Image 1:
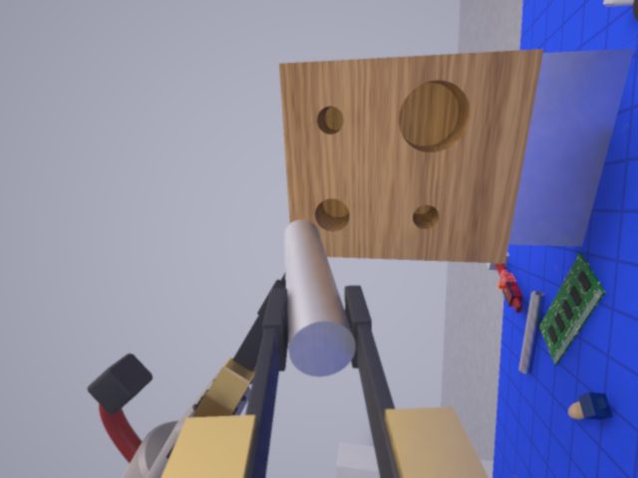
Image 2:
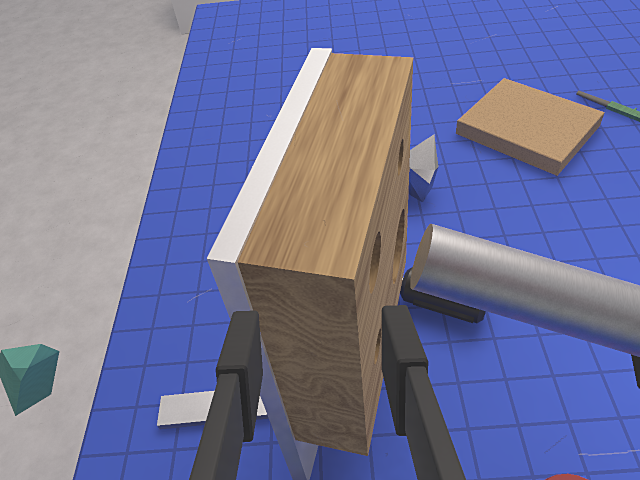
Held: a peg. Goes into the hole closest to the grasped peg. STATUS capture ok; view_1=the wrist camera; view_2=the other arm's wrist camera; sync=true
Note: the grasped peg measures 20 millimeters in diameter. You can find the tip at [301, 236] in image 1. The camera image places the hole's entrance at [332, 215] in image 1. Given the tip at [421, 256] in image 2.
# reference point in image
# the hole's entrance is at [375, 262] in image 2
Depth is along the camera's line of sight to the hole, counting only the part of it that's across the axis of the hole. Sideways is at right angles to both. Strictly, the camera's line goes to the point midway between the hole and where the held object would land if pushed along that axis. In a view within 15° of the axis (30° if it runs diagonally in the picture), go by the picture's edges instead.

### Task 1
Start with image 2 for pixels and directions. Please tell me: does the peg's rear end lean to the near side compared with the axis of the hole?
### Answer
No
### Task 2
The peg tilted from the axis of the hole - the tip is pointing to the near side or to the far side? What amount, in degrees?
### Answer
Near side, 13 degrees
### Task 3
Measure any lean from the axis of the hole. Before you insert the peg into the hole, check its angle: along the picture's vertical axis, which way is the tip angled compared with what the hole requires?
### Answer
Up
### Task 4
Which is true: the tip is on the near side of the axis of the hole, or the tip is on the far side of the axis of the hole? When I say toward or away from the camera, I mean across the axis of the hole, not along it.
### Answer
Near side
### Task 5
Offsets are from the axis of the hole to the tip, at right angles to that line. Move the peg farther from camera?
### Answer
Yes
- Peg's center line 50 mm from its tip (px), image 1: [308, 274]
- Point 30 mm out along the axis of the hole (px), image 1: [324, 233]
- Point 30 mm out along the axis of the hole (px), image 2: [468, 275]
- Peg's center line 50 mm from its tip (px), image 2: [585, 305]
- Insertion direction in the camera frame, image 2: [-0.97, -0.13, 0.23]
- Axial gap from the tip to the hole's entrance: 15.4 mm
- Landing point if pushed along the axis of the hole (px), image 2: [369, 249]
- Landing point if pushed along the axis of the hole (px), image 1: [306, 227]
